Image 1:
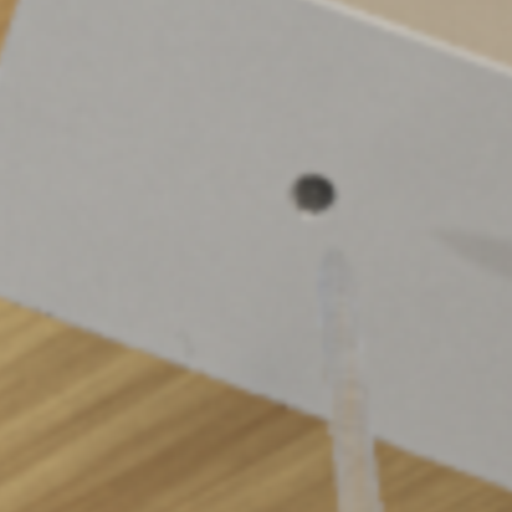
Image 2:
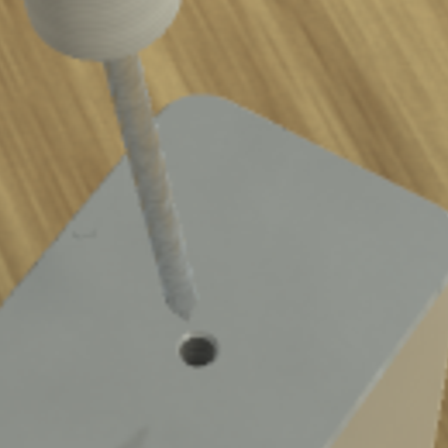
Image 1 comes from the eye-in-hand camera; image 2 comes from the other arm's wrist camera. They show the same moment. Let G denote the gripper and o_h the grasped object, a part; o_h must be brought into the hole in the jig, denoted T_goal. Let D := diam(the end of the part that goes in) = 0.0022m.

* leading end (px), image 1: x=332, y=247
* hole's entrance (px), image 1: x=313, y=196
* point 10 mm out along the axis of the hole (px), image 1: x=292, y=265
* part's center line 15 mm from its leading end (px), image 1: x=346, y=382
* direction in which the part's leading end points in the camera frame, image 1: [0.02, -0.52, 0.85]
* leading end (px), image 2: x=186, y=319
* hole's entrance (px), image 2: x=197, y=349
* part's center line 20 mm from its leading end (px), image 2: x=150, y=178
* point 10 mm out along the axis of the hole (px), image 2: x=199, y=267
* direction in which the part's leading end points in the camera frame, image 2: [0.15, 0.44, 0.89]
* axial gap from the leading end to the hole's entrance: 0.63 cm
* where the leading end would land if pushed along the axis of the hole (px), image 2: x=185, y=369
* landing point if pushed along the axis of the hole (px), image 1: x=344, y=204
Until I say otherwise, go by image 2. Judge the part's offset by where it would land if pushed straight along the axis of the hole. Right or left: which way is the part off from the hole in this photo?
It's off to the left.
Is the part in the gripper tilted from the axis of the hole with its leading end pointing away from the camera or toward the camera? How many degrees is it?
8° away
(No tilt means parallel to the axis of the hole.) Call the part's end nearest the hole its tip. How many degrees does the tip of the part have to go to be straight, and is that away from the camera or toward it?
8°, toward the camera
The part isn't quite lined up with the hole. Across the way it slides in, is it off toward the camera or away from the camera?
toward
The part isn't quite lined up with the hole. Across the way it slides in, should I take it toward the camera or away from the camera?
away
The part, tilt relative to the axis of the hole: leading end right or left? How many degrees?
7° right
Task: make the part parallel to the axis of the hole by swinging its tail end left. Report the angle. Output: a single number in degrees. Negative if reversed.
-7
